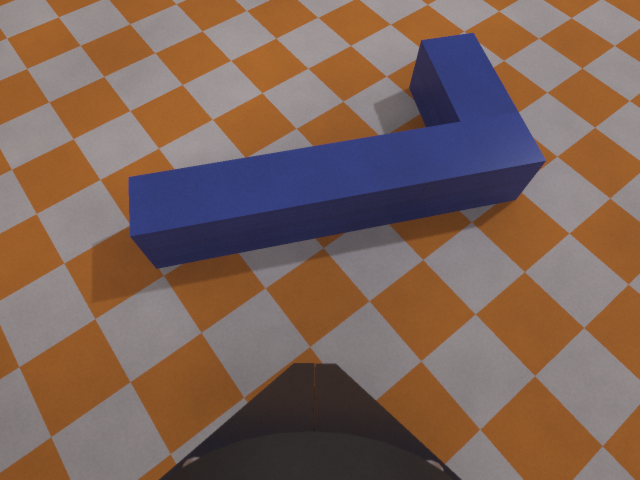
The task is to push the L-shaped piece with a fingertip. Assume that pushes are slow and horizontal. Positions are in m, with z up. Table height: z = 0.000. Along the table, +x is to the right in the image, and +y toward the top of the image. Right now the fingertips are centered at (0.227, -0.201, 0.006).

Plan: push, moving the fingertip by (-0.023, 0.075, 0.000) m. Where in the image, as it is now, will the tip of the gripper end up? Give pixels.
(251, 155)

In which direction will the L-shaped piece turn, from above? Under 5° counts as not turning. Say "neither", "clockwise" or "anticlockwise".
clockwise
